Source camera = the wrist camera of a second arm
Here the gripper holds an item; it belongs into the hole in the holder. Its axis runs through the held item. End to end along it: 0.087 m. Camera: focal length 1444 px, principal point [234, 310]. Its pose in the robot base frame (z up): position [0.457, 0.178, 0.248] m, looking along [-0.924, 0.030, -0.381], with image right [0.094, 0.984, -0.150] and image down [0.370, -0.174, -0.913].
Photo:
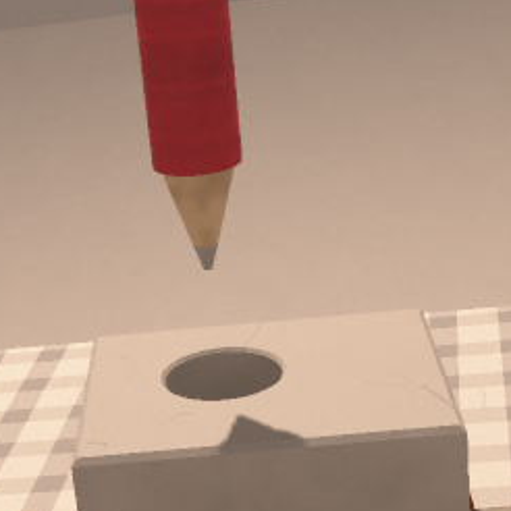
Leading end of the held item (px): [208, 268]
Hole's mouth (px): [223, 372]
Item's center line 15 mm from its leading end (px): [192, 114]
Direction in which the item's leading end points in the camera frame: [0.09, 0.92, 0.38]
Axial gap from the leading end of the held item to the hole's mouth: 12.0 mm
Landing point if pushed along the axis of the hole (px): [219, 382]
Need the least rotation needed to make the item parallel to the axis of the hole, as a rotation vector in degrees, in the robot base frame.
[0, 0, 0]
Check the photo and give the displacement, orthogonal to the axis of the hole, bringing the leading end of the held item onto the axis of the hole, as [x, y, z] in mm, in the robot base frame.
[-2.2, 0.5, 0.0]
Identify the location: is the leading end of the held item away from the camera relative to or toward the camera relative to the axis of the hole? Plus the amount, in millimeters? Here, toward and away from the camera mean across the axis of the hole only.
Toward, 2.3 mm
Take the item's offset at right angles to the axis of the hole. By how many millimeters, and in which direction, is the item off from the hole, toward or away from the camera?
2.3 mm toward the camera
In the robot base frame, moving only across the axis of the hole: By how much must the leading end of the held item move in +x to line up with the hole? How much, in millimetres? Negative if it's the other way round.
-2.2
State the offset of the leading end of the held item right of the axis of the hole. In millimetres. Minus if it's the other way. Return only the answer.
-0.4
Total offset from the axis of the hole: 2.3 mm
